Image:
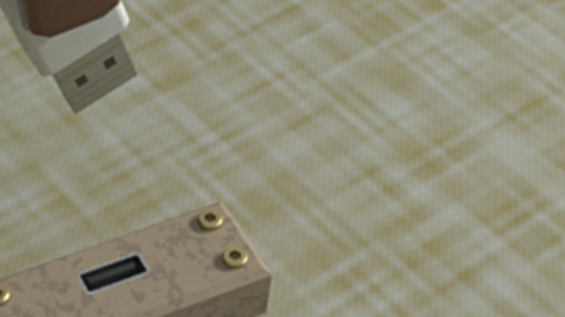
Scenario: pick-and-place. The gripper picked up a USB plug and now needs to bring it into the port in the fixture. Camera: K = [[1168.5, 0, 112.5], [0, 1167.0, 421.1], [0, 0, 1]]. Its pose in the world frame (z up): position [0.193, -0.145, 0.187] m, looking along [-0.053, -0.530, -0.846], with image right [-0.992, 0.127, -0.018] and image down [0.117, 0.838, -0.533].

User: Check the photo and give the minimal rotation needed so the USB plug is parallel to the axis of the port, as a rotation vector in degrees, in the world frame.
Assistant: [3, -18, 0]
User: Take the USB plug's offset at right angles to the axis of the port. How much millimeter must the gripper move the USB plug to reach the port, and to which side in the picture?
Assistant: 1.1 mm to the right
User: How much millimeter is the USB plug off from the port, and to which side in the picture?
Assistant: 1.1 mm to the left
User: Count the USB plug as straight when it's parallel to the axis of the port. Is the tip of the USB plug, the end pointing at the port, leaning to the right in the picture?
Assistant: Yes
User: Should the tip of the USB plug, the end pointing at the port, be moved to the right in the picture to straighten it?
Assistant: No
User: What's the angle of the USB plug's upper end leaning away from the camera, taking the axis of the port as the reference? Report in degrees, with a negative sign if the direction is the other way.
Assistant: -5
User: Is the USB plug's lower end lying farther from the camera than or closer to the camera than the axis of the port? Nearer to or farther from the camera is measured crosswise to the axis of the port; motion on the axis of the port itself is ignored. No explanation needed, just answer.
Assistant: Farther
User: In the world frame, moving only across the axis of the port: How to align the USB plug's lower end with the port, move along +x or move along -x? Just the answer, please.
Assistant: -x
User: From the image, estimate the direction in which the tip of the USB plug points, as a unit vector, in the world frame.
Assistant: [-0.31, -0.06, -0.95]
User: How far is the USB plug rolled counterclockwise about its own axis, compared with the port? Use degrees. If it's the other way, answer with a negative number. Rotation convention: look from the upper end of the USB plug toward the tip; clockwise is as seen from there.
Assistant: 1
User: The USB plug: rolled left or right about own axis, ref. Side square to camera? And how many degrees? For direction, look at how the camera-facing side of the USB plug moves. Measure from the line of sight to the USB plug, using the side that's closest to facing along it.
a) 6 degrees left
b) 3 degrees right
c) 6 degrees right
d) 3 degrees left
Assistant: c
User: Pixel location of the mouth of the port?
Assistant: (113, 273)
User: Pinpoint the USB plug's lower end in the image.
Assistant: (101, 87)
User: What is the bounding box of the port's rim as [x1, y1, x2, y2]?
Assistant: [78, 253, 148, 293]
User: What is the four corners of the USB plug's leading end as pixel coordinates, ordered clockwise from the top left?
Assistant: (64, 99), (127, 59), (139, 75), (75, 115)
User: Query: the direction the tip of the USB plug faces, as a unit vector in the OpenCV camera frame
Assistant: [0.32, 0.42, 0.85]
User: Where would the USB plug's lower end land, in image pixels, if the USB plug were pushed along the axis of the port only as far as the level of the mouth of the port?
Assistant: (107, 257)
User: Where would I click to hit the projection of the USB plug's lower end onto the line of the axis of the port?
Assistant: (108, 104)
